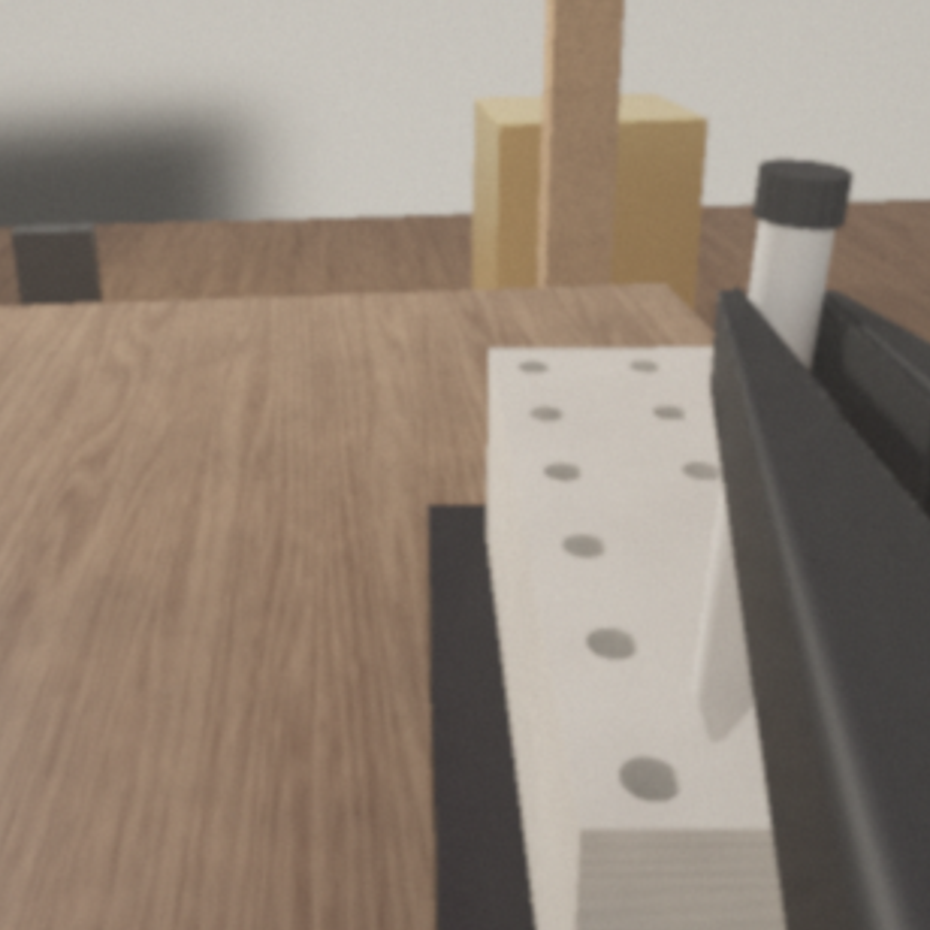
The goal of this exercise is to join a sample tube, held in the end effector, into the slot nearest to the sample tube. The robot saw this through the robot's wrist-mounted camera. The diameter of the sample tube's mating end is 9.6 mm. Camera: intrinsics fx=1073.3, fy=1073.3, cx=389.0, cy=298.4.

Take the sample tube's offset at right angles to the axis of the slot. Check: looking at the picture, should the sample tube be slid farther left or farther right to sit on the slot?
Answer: Farther left
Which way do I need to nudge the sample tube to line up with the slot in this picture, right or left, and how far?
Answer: Left, 9.8 mm
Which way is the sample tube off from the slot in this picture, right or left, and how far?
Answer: Right, 9.8 mm
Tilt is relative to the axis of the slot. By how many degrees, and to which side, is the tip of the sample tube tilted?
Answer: 3° to the left
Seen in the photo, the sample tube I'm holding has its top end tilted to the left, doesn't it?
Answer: No
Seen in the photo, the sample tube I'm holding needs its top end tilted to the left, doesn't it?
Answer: Yes
